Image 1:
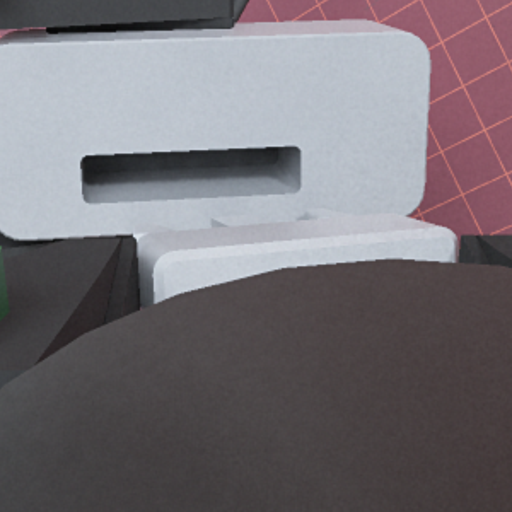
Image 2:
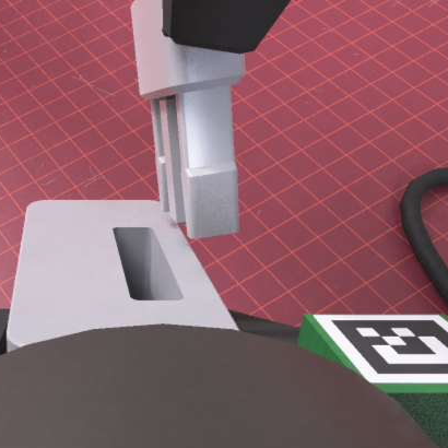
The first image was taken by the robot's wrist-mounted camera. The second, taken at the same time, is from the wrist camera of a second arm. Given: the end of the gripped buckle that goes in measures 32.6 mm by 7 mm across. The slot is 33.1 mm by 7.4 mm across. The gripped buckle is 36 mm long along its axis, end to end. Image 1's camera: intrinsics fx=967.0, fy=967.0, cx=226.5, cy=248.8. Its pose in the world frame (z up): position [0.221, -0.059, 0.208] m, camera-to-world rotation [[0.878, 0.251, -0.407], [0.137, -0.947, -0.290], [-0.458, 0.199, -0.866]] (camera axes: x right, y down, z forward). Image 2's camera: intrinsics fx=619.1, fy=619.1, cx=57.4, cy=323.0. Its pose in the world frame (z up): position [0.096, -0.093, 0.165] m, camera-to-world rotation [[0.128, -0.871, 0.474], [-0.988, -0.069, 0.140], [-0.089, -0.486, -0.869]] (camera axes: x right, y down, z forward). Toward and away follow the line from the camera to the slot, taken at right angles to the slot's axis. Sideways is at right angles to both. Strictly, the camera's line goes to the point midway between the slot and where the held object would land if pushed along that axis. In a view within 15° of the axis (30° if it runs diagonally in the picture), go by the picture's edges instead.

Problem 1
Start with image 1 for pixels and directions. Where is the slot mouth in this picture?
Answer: (192, 174)

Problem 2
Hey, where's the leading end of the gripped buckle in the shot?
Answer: (232, 238)

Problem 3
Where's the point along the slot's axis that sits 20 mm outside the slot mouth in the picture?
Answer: (207, 210)

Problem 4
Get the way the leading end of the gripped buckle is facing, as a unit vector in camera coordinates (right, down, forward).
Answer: [-0.25, -0.15, 0.96]

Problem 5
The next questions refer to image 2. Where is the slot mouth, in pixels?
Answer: (143, 258)

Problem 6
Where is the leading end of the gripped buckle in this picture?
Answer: (195, 219)

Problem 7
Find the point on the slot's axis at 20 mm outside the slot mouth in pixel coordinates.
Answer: (151, 129)

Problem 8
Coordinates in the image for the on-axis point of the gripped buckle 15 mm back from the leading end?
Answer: (187, 124)

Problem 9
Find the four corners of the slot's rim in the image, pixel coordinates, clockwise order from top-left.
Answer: (112, 227), (152, 227), (185, 300), (131, 300)

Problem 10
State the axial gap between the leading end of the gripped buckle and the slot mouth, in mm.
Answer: 4.9 mm

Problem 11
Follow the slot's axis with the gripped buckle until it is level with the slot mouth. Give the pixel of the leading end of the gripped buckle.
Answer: (192, 247)

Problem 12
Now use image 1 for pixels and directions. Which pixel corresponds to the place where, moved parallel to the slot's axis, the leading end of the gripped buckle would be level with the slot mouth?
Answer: (228, 229)

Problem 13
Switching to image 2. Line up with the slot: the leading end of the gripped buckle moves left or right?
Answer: Left

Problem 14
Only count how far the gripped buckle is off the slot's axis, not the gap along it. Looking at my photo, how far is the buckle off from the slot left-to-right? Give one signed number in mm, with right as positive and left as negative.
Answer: +7.8 mm

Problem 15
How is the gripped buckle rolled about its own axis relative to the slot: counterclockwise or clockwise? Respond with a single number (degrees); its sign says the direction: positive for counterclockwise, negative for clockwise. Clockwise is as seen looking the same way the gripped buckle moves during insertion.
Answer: 0

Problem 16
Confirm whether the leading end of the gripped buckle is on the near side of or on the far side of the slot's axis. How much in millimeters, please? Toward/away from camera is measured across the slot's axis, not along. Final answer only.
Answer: Far side, 6.7 mm

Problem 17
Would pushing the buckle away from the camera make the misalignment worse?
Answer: Yes

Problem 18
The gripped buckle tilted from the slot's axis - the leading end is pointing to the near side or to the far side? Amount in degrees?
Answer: Near side, 6°

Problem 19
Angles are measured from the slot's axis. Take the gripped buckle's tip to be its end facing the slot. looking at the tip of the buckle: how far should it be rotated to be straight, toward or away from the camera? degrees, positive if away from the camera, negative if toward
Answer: +6°

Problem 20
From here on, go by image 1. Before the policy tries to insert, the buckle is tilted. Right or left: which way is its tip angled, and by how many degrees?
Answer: Left, 10 degrees

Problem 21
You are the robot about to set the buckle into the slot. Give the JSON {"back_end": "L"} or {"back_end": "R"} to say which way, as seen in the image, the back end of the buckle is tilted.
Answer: {"back_end": "R"}

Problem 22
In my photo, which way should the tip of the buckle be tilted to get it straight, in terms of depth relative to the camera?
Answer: Toward the camera

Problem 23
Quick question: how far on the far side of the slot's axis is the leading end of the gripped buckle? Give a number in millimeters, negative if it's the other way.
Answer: 10.1

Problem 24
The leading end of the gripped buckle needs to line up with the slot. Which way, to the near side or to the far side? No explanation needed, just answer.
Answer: Near side
